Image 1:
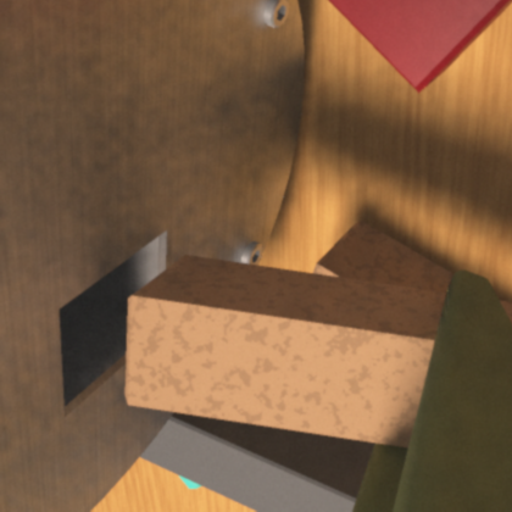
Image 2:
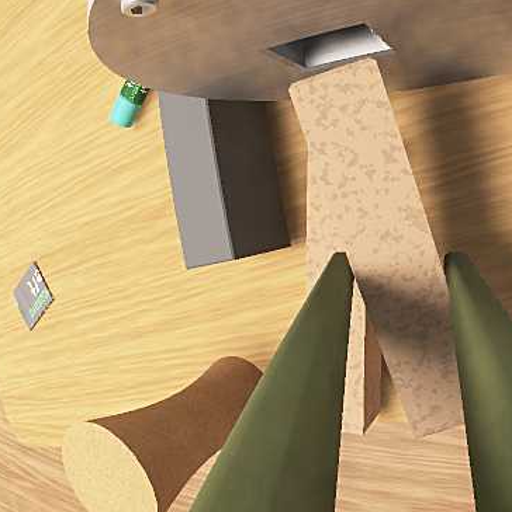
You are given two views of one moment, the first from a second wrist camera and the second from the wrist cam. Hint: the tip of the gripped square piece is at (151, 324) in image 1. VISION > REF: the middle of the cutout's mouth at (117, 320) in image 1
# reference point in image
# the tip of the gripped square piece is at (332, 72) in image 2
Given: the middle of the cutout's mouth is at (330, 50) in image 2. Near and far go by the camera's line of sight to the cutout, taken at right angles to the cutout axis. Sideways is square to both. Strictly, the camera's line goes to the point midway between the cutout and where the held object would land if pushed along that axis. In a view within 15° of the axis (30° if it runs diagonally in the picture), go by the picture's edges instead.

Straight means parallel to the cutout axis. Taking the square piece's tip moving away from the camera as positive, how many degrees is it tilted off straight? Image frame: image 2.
-11°
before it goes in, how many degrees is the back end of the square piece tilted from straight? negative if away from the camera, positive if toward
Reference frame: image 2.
-11°
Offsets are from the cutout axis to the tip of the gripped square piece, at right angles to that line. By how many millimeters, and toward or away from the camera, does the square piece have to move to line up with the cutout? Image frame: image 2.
3.8 mm toward the camera.
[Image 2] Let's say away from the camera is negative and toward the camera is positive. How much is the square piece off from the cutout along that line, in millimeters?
-3.8 mm
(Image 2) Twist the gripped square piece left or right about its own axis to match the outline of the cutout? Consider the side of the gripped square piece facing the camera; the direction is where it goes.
Left
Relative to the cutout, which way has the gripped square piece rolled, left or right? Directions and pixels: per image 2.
Right
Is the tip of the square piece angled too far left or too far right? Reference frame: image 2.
Too far left
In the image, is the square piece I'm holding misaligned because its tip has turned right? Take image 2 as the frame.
No
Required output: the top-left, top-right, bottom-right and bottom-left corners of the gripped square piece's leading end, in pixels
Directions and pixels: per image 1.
(128, 298), (176, 261), (172, 347), (125, 394)
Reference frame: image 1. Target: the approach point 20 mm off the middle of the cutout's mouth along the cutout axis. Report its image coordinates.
(213, 366)
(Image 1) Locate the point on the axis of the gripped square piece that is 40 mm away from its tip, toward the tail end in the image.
(368, 357)
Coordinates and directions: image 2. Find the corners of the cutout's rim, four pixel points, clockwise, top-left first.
(263, 51), (361, 25), (391, 52), (305, 71)
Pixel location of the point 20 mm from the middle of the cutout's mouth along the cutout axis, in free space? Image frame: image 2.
(340, 133)
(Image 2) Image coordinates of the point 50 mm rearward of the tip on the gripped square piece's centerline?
(396, 263)
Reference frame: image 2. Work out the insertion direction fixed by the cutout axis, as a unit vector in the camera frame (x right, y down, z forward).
[-0.13, -0.99, -0.10]
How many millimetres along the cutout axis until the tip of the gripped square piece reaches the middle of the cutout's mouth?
4.4 mm
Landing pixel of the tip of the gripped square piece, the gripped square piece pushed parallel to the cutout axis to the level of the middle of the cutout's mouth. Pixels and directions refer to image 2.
(330, 55)
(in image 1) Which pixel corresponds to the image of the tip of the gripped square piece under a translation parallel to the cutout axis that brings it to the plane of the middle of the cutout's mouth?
(131, 315)
